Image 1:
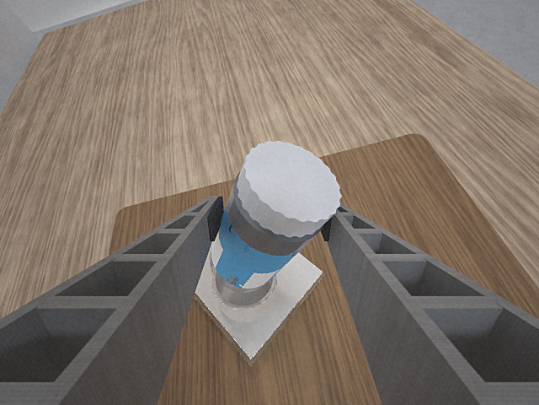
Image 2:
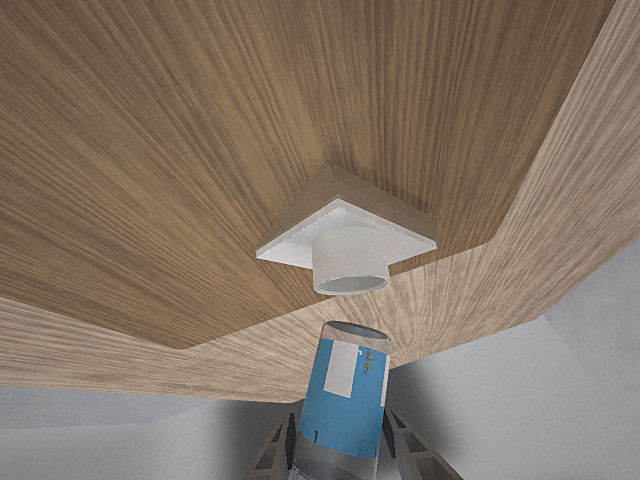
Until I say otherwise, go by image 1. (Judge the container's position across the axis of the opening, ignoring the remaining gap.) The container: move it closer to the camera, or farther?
Farther
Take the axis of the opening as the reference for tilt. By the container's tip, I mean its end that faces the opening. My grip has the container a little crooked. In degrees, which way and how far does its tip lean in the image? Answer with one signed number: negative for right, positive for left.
17°
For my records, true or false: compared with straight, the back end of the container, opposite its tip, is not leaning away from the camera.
True
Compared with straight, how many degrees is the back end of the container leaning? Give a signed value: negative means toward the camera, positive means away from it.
-6°
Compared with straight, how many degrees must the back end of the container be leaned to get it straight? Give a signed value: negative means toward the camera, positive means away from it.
+6°
